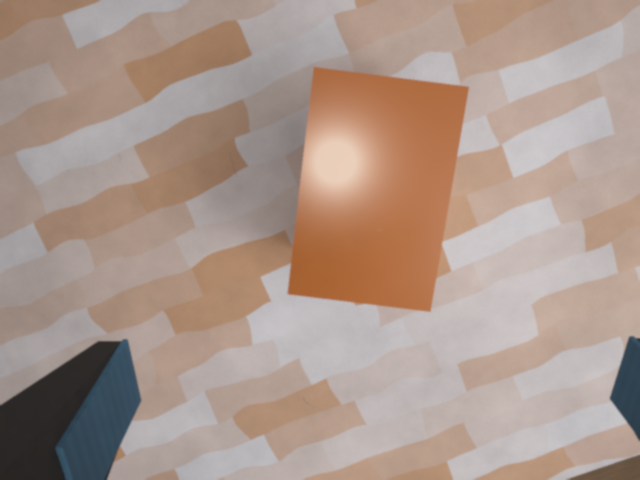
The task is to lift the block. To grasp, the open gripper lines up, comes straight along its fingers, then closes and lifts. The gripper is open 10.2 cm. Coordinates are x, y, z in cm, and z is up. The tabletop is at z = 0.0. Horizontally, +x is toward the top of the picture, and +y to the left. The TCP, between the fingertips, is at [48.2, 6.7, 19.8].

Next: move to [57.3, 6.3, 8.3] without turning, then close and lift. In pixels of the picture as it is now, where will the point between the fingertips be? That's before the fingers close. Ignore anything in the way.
[361, 40]

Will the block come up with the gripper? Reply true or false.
false

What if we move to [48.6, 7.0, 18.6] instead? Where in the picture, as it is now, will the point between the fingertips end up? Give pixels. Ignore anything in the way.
[357, 329]

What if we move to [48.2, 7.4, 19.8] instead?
[339, 369]

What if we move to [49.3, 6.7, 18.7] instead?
[371, 305]

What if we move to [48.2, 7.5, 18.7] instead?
[336, 349]

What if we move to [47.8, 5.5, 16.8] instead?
[408, 336]

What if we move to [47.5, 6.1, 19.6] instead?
[398, 395]

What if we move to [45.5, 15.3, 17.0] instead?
[57, 414]

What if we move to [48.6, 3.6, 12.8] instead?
[440, 272]
